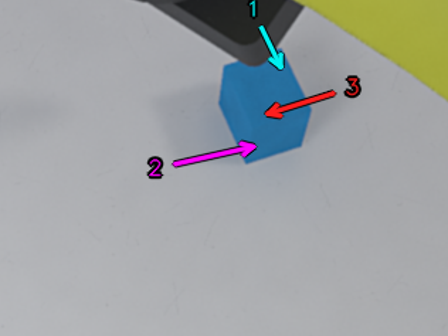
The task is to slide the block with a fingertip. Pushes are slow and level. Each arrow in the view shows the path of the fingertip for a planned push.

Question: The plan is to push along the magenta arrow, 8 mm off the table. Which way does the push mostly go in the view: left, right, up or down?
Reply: right

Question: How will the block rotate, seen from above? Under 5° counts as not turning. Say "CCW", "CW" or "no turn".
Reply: CCW
